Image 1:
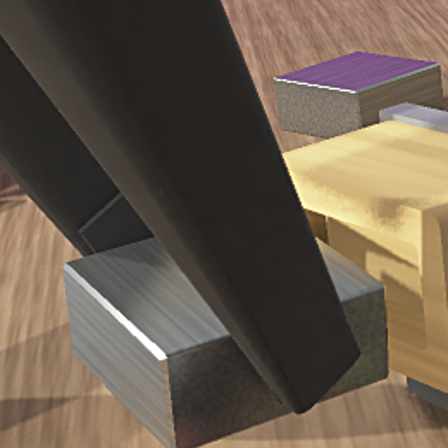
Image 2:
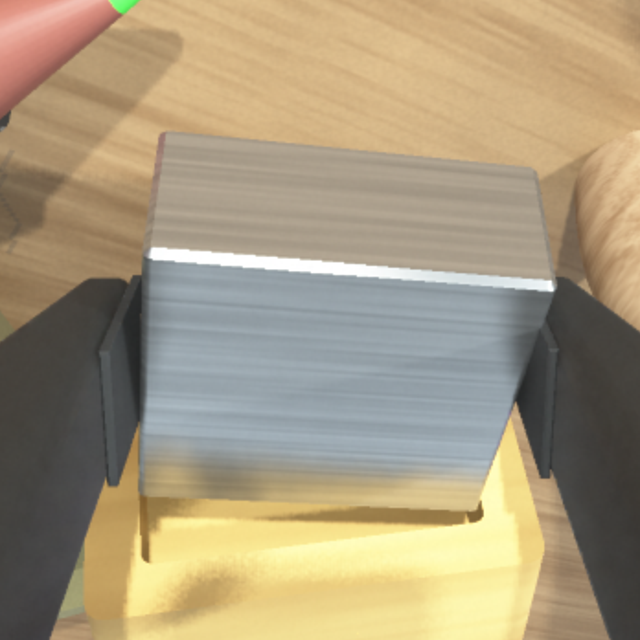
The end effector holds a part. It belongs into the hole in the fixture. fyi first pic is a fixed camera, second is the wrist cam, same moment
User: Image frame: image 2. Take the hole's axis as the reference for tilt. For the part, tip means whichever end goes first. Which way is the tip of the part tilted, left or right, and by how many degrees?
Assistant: Left, 7 degrees

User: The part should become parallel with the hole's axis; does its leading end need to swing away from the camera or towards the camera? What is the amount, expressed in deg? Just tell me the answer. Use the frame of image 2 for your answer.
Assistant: 1° away

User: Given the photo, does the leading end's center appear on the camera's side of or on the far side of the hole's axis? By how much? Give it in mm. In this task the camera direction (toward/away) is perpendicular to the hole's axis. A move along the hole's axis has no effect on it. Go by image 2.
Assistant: 2 mm to the far side

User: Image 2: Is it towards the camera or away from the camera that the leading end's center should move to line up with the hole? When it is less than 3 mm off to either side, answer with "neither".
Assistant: neither

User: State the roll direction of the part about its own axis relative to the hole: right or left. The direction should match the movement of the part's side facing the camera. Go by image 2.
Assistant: Left
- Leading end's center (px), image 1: (328, 287)
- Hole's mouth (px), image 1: (348, 272)
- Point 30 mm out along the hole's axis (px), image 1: (212, 323)
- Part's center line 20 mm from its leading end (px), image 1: (232, 318)
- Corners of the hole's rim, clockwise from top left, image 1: (274, 198), (417, 244), (427, 352), (287, 296)
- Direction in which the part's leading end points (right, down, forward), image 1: [0.82, -0.25, 0.52]
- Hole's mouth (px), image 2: (309, 474)
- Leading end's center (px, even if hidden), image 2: (312, 444)
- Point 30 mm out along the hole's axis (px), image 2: (306, 326)
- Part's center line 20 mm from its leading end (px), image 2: (330, 343)
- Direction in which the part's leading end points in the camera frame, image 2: [-0.19, 0.68, 0.70]
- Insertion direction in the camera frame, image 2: [-0.08, 0.68, 0.73]
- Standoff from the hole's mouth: 4 mm
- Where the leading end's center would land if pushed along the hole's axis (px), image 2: (312, 463)
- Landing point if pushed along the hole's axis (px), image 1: (347, 280)

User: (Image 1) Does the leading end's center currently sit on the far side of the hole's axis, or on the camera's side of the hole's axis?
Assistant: Far side

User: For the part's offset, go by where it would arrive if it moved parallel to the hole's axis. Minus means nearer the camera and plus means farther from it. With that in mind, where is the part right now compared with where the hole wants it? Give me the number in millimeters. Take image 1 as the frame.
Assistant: +1 mm
